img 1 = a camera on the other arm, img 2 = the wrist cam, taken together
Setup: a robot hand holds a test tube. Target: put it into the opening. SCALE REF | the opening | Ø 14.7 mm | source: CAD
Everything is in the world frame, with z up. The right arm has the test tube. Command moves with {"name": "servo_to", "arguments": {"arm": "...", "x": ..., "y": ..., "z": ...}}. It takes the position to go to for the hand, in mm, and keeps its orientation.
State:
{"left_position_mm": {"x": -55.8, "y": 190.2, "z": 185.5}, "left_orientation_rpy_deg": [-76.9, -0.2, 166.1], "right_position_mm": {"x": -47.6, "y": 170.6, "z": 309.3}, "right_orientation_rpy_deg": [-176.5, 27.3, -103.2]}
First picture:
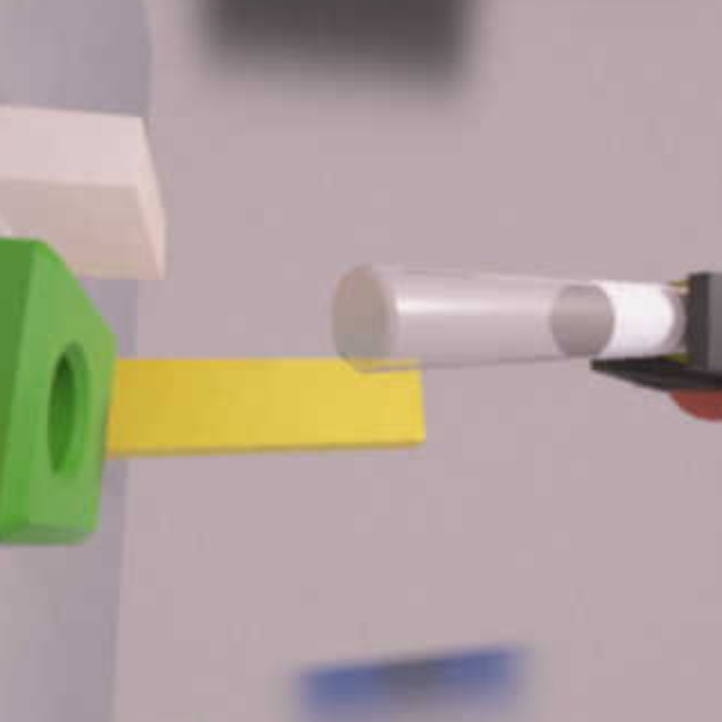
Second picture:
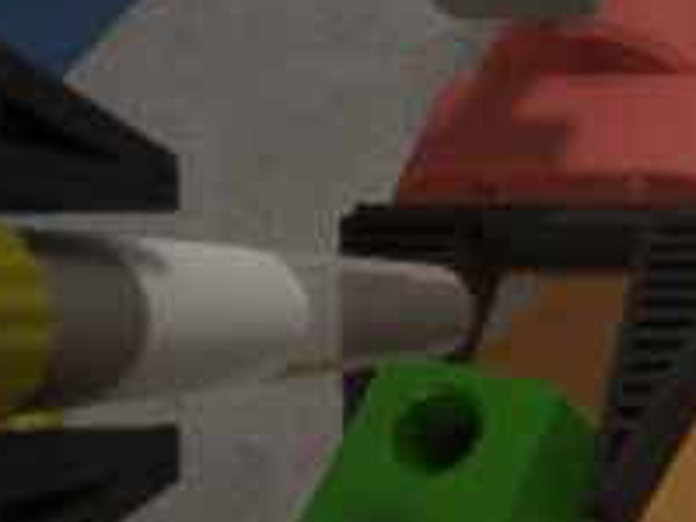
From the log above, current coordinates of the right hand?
{"x": -47.6, "y": 170.6, "z": 309.3}
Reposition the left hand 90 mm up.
{"name": "servo_to", "arguments": {"arm": "left", "x": -55.8, "y": 190.2, "z": 275.5}}
